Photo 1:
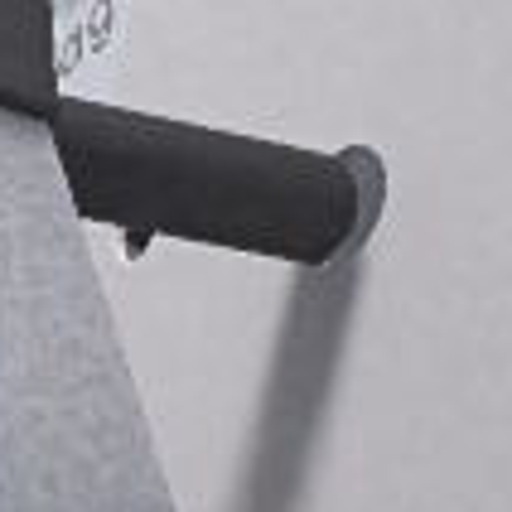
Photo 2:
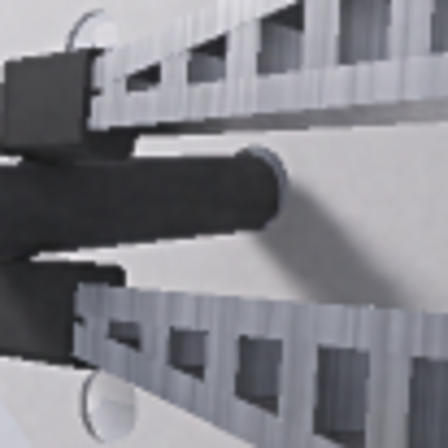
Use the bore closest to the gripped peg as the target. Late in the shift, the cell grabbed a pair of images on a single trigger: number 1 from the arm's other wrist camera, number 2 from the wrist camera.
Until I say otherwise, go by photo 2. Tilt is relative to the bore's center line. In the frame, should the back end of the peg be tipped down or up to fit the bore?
up
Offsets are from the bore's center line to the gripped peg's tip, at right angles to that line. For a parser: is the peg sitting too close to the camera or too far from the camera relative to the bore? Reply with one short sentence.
It is too close to the camera.
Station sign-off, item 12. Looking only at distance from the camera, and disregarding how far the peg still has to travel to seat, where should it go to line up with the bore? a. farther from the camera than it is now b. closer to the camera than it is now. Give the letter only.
a
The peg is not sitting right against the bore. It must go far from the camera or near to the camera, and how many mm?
Far from the camera, by 1 mm.
